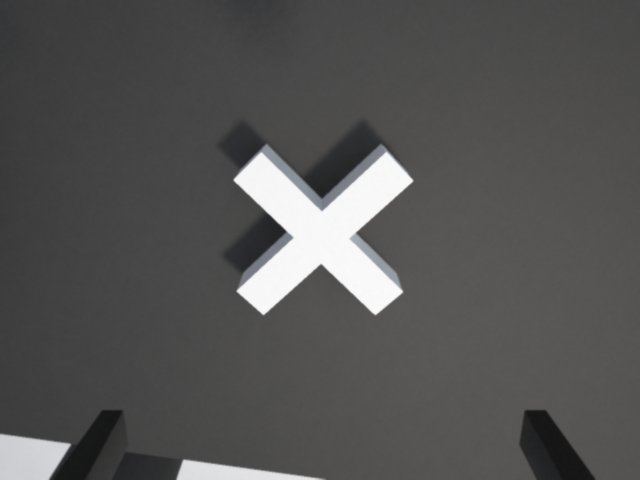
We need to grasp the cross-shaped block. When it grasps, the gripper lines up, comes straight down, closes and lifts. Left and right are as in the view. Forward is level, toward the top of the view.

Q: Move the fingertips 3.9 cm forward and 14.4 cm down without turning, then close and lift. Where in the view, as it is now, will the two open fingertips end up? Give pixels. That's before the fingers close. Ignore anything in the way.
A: (224, 148) and (422, 147)

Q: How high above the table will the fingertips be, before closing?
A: 0.9 cm

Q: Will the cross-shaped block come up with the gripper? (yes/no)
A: no

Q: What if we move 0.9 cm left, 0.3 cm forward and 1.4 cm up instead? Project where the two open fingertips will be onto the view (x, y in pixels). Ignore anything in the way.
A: (57, 463) and (506, 463)

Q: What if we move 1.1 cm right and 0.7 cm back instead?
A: (176, 452) and (564, 452)

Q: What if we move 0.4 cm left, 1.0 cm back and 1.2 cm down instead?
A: (134, 427) and (486, 427)

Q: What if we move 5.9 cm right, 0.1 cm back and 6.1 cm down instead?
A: (359, 308) and (629, 307)

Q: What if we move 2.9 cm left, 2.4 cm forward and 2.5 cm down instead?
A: (38, 287) and (389, 287)
